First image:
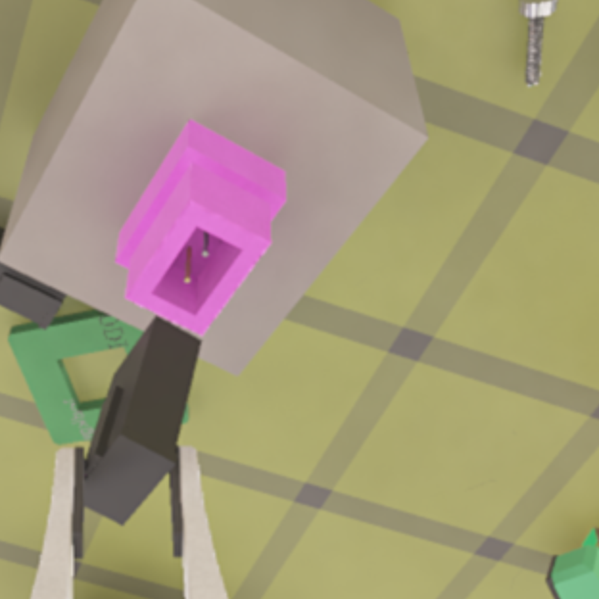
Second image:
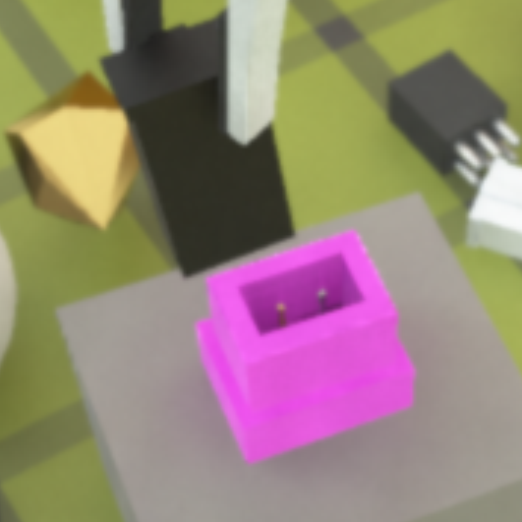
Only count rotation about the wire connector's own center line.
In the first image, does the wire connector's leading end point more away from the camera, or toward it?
away

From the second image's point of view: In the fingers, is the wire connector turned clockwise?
yes

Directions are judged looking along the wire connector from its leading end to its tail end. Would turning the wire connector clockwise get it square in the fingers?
yes

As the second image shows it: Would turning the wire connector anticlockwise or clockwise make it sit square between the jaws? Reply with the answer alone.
anticlockwise
